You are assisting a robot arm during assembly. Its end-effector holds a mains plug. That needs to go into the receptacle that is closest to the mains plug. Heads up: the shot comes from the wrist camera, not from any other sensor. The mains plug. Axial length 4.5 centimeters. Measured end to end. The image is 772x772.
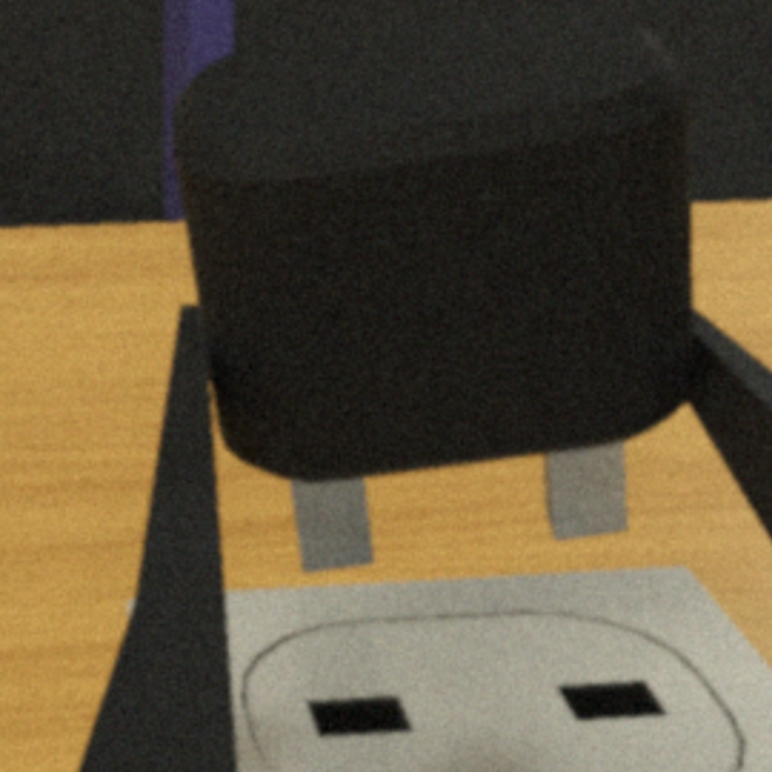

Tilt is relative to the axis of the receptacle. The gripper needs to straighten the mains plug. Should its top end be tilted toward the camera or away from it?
away
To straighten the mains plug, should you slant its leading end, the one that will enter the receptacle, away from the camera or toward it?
toward
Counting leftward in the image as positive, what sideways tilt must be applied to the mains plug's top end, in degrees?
-7°
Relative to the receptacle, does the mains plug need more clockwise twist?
No.
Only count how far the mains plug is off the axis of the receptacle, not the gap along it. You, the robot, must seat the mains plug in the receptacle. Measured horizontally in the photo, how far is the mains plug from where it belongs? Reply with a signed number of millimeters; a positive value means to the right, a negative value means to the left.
-3 mm
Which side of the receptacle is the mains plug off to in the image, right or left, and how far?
Left, 3 mm
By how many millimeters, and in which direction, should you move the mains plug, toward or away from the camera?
9 mm toward the camera
